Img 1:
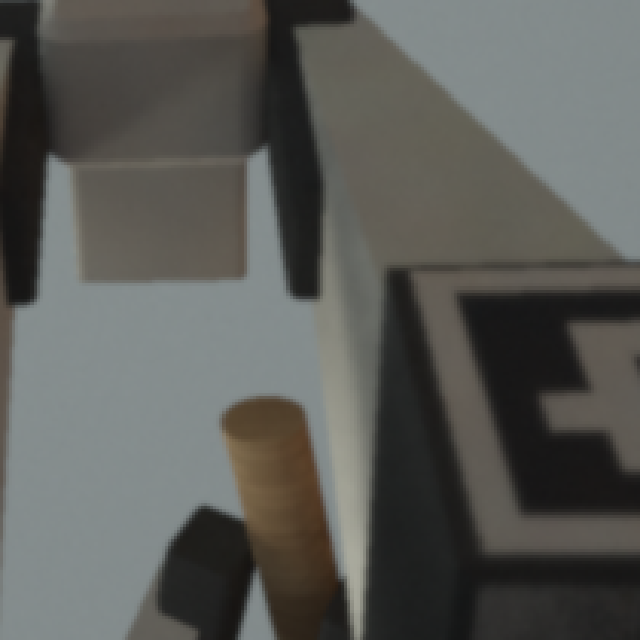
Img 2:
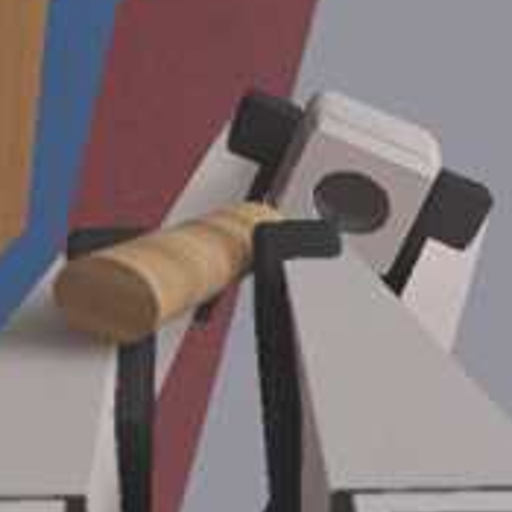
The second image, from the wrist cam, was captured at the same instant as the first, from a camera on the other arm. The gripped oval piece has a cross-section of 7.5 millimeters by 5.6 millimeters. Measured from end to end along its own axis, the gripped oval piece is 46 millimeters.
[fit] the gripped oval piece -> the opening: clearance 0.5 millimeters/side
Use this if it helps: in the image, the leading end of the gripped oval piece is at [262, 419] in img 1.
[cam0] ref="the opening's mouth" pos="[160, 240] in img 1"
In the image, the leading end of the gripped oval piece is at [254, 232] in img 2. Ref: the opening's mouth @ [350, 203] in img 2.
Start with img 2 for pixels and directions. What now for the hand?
Swing the gripped oval piece's rear end 8° to the right and 7° toward the bottom of the picture, pivoting on its tip. Roll it 6° clockwise, as seen from its rear end. Move the gripped oval piece 8.9 mm to the right. Then push it straight in.
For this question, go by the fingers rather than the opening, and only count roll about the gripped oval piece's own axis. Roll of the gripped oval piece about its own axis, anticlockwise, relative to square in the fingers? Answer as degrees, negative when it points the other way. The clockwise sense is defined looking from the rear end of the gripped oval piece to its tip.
-20
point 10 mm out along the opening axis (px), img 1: [163, 334]
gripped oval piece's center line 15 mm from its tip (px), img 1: [289, 533]
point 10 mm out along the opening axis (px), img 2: [349, 223]
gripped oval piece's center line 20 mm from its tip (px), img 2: [204, 255]
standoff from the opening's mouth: 17.2 mm
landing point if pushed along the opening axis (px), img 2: [267, 197]
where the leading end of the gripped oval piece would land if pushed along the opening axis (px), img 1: [263, 259]
